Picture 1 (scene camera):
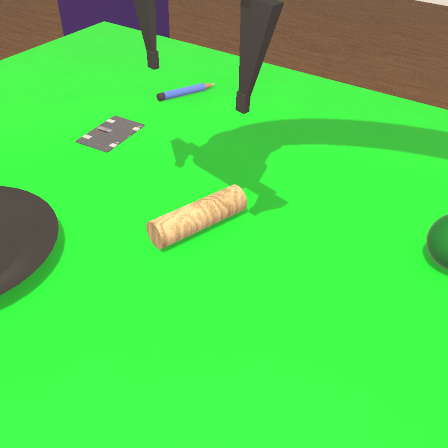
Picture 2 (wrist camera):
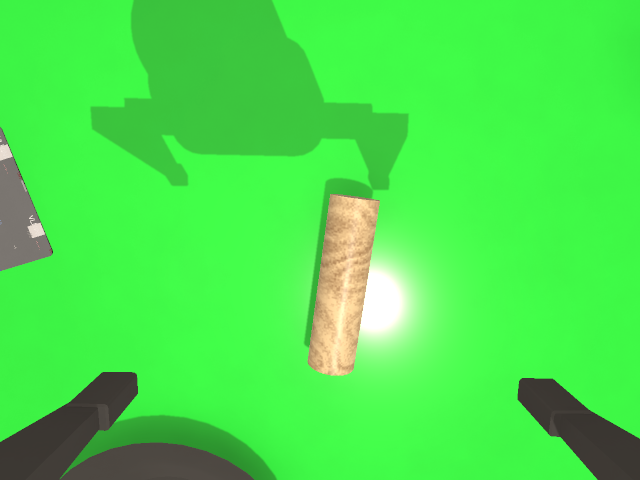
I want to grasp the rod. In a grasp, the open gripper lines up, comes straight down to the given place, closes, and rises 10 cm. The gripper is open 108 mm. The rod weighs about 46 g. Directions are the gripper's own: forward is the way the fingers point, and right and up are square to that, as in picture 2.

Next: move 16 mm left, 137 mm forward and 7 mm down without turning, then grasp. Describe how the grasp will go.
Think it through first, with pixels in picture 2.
Open fingertips: (210, 280) and (382, 283)
Their height above the table: 14 mm
Way in: clear.
The fingers overlap it by 16 mm from their tips.
Width at the pads: 30 mm
Once gripped, the pads press on it head-on.
Weight: about 46 g
Center of mass: (342, 283), 1 mm horizontally from the middle of where it's gripped
The pads can hold that.
Answer: It's held firmly, and lifts cleanly.

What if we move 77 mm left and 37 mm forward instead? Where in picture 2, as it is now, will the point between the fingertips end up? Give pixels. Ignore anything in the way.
(120, 330)

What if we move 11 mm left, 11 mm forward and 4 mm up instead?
(291, 356)

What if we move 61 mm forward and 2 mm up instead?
(324, 308)

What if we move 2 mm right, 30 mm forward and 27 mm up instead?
(334, 268)

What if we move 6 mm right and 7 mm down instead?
(348, 408)

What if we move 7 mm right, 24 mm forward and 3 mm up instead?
(346, 342)
